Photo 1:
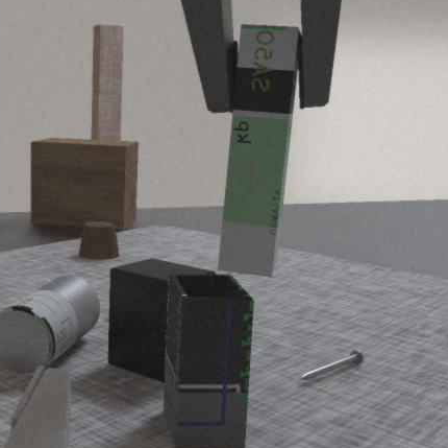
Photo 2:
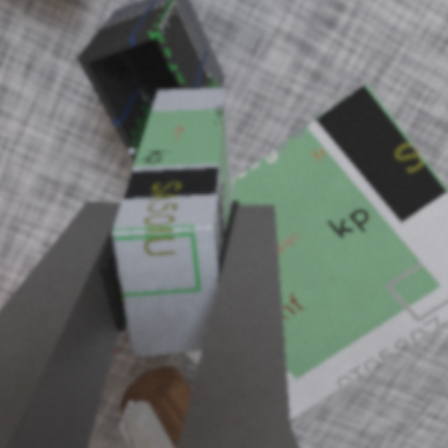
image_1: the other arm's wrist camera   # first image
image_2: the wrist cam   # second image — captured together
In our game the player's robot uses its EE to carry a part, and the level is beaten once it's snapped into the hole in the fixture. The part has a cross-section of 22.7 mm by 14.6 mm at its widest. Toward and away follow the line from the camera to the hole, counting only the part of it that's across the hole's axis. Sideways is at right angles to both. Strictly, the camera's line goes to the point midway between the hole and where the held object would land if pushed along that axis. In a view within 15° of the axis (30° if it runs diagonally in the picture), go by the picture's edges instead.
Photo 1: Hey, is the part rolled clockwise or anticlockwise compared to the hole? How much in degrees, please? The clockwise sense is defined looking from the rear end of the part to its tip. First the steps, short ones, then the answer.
Across its tip, its midline runs from (223, 262) to (274, 268)
Matched to the hole, that would run from (223, 264) to (273, 266)
So it's rolled about 19° clockwise
Answer: 19° clockwise
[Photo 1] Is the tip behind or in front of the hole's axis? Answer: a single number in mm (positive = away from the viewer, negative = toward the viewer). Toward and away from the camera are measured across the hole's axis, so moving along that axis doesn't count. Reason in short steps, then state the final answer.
Photo 1: tip at (248, 265), hole at (209, 285)
Photo 2: tip at (196, 136), hole at (146, 99)
Let g be the gap along the axis, d the offset away from photo 1's camera, and s the offset to the right in photo 1
s ≈ 11.1 mm
In photo 1 it looks 6.3 mm out along the axis: 0.97 g + 0.25 d - 0.01 s = 6.3
In photo 2 it looks 3.0 mm out along the axis: 0.38 g - 0.76 d - 0.53 s = 3.0
Solving: g = 8.5 mm, d = -7.4 mm
Answer: -7.4
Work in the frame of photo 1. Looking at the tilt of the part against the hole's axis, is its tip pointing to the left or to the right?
left
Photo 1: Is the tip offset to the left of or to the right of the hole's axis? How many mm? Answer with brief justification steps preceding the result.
Tip at (248, 265), hole at (209, 285)
Gap along the axis ≈ 8.6 mm
Pushed straight in, it lands at (246, 294)
Its miss has a component of 38.2 px to the right
Scale that way ≈ 3.44 px/mm
Offset = 38.2 / 3.44 = 11.1 mm
Answer: 11.1 mm right
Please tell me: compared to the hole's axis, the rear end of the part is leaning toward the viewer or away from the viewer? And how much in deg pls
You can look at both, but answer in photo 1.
1° away
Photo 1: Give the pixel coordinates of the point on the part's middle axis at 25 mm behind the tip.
(257, 178)
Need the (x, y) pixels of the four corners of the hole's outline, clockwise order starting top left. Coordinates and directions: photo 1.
(175, 275), (227, 275), (246, 297), (187, 296)
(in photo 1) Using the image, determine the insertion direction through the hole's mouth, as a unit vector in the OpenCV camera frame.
[-0.03, 0.98, 0.19]
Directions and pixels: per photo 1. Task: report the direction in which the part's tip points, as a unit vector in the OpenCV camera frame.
[-0.07, 0.98, 0.18]
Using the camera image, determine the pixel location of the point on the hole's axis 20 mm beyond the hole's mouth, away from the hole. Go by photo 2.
(131, 131)
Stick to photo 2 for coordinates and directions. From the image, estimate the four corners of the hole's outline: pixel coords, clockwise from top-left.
(87, 63), (155, 37), (202, 133), (137, 156)
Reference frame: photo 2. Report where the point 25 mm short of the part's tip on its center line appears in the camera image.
(189, 182)
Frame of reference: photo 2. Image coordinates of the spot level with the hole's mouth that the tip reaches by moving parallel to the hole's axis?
(200, 122)
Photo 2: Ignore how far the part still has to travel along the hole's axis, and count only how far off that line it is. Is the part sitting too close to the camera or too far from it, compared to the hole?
Too far
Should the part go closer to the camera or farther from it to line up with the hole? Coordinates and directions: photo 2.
Closer
